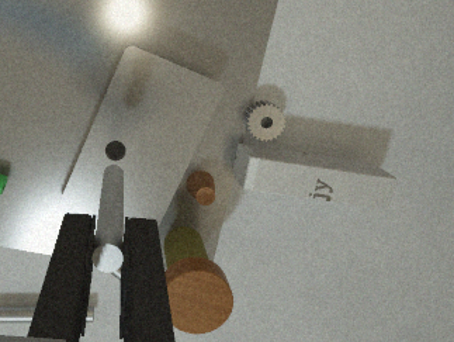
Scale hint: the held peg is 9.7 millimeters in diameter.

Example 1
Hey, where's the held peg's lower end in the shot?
(113, 174)
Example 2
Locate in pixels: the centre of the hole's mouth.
(115, 150)
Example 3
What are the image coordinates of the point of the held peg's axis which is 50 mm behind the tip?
(109, 227)
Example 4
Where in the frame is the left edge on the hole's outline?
(105, 150)
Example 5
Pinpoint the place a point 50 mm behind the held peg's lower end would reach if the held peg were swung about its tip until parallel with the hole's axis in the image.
(109, 227)
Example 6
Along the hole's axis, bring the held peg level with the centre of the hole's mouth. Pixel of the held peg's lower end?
(115, 149)
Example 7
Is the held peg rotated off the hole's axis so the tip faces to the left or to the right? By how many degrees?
0°
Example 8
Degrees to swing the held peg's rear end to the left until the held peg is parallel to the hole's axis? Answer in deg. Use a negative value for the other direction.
0
